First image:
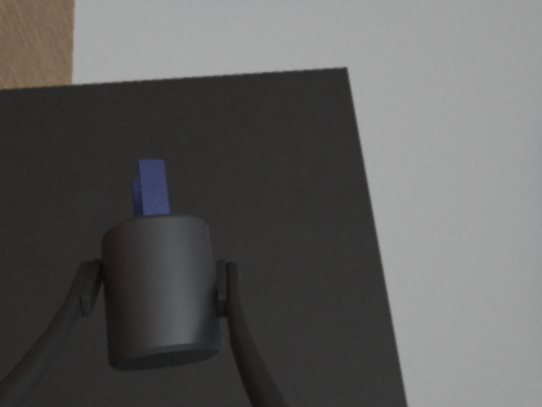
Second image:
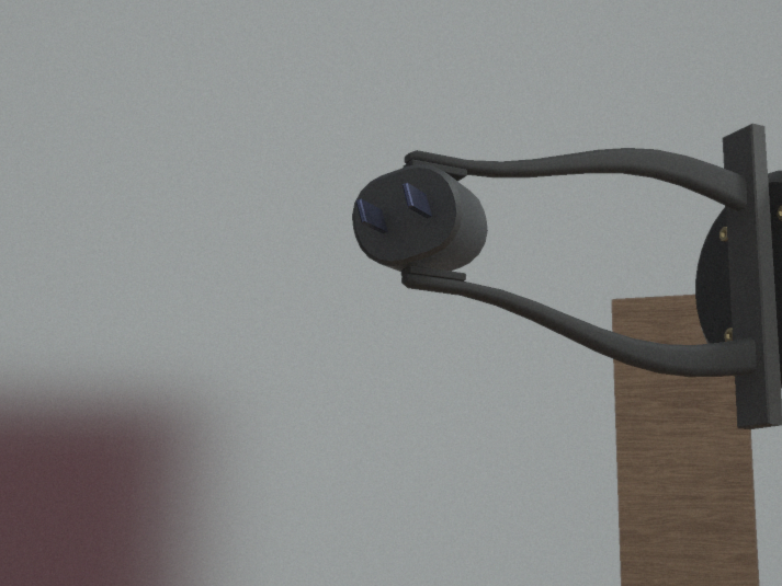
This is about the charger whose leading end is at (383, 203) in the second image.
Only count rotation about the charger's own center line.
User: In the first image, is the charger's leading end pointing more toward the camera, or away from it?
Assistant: Away

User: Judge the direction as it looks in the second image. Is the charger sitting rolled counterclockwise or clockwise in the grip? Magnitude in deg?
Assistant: 14° counterclockwise
